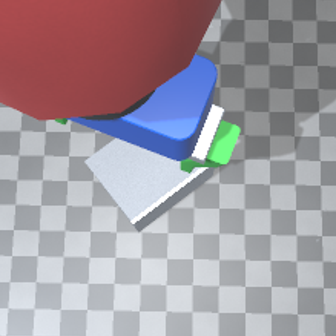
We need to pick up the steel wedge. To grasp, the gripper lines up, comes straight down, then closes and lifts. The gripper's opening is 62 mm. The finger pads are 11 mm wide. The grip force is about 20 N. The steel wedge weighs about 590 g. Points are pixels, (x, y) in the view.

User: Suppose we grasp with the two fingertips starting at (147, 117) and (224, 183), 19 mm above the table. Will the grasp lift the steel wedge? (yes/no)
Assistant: no
